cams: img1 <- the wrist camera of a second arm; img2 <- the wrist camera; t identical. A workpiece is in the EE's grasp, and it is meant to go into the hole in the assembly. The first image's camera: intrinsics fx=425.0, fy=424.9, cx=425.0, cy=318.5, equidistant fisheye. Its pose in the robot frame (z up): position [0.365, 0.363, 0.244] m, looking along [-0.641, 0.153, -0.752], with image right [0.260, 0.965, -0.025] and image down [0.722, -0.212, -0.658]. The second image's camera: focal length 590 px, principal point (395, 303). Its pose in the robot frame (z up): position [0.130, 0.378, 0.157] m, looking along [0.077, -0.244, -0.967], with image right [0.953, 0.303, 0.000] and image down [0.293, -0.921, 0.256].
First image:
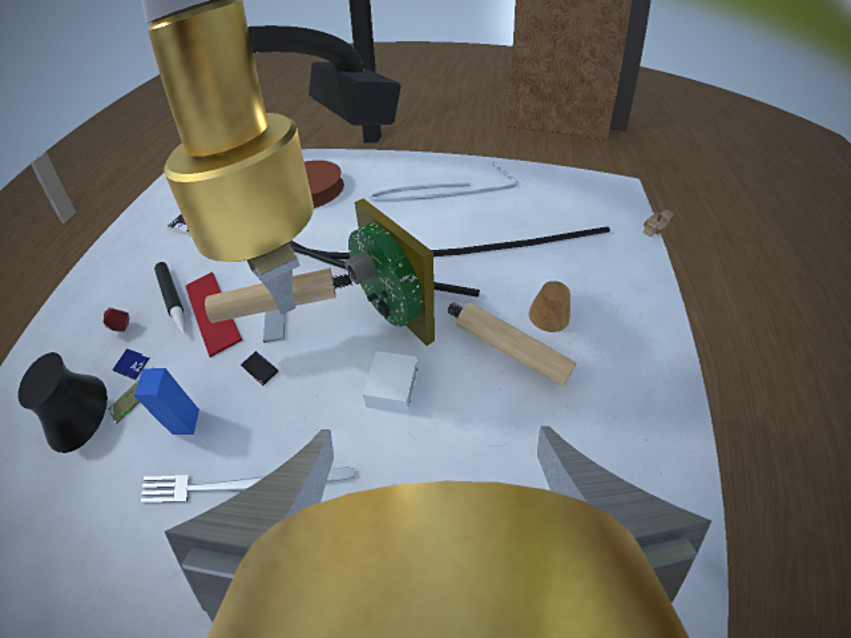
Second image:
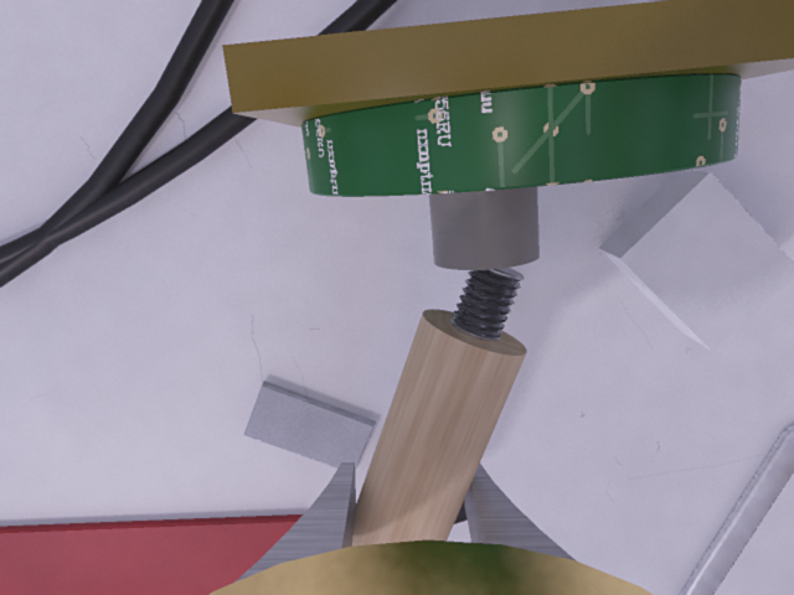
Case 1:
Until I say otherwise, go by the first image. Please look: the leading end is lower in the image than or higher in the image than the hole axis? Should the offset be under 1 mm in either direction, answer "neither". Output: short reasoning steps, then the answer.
Leading end at (351, 279), hole at (351, 272)
Gap along the axis ≈ 2.3 mm
Pushed straight in, it lands at (354, 277)
Its miss has a component of 5.8 px down in the image
Scale that way ≈ 1.49 px/mm
Offset = 5.8 / 1.49 = 3.9 mm
Answer: Lower
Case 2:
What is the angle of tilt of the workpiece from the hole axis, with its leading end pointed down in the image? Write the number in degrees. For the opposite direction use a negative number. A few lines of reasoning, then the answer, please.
Leading end at (351, 279)
50 mm back along its center line: (279, 294)
If it were straight, that would be at (286, 314)
The difference has a component of 21.6 px up in the image
At about 1.52 px/mm, that's 21.6 / 1.52 = 14.2 mm
Its back end leans asin(14.2 / 50) = 16° that way, so its leading end points down in the image
Answer: 16
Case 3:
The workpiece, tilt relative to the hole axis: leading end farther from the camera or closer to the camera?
Closer
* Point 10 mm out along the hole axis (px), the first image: (339, 279)
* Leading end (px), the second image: (499, 266)
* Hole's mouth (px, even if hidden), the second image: (486, 258)
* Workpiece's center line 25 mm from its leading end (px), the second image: (452, 388)
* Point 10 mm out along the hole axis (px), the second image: (488, 313)
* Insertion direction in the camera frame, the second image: [-0.09, -0.96, -0.25]
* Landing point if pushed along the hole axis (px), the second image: (498, 254)
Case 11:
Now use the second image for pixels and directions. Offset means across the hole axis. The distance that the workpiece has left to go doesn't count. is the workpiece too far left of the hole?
no
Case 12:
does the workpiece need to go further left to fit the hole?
yes
